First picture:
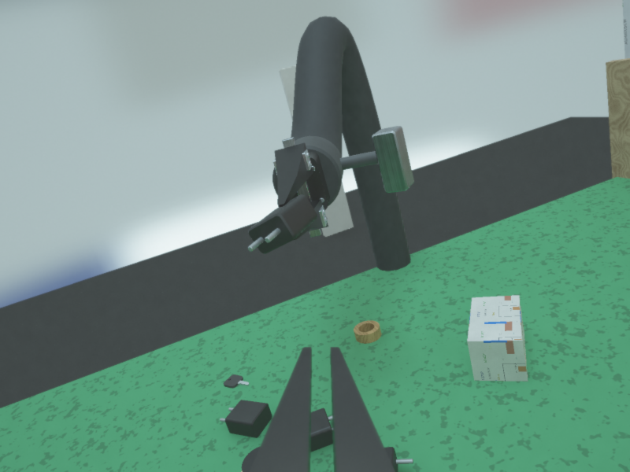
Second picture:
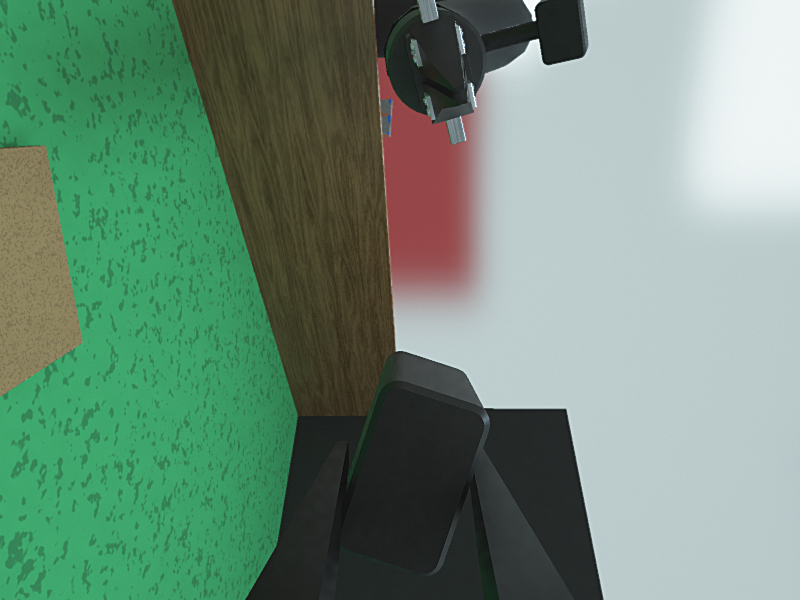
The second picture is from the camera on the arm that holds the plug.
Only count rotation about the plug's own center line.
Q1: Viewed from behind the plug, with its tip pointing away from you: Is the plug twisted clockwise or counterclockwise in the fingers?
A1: Clockwise
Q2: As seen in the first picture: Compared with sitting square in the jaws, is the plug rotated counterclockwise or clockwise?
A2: Counterclockwise
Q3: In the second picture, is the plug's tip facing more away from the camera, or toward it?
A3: Away
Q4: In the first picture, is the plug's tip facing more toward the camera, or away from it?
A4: Toward
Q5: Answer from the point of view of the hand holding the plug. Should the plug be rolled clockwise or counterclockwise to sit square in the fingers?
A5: Counterclockwise
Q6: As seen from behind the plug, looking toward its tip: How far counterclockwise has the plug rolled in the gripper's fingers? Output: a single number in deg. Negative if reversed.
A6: -19
